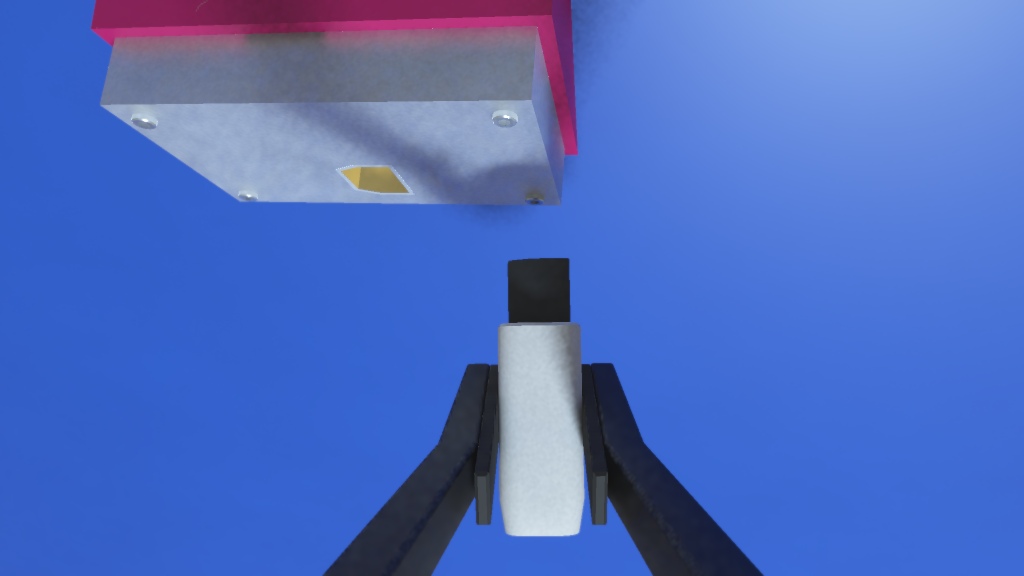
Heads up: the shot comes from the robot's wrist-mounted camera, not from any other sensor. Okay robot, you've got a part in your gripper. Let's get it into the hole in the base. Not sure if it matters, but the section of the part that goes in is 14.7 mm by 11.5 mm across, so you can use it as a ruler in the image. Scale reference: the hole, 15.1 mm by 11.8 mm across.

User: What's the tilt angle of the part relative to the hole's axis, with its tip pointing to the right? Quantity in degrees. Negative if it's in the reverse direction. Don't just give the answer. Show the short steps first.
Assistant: Tip at (538, 263)
30 mm back along its center line: (540, 420)
If it were straight, that would be at (527, 419)
The difference has a component of 15.5 px to the right
At about 5.28 px/mm, that's 15.5 / 5.28 = 2.9 mm
Its tail end leans asin(2.9 / 30) = 6° that way, so its tip points to the left
Answer: -6
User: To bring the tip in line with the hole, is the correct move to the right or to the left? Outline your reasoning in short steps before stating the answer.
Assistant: Tip at (538, 263), hole at (374, 180)
Gap along the axis ≈ 21.6 mm
Pushed straight in, it lands at (545, 161)
Its miss has a component of 167.6 px to the right
Scale that way ≈ 4.71 px/mm
Offset = 167.6 / 4.71 = 35.6 mm
Answer: Left
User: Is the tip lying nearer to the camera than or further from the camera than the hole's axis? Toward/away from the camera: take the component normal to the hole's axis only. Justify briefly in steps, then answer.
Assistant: Tip at (538, 263), hole at (374, 180)
Gap along the axis ≈ 21.6 mm
Pushed straight in, it lands at (545, 161)
Its miss has a component of 38.7 px nearer to the camera
Scale that way ≈ 1.8 px/mm
Offset = 38.7 / 1.8 = 21.5 mm
Answer: Nearer
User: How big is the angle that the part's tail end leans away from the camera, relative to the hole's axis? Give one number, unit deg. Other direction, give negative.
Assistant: 6
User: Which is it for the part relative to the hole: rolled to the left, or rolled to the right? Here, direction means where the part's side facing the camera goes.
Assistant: Right
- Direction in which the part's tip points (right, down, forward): [-0.01, -0.99, 0.12]
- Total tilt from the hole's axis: 9 degrees
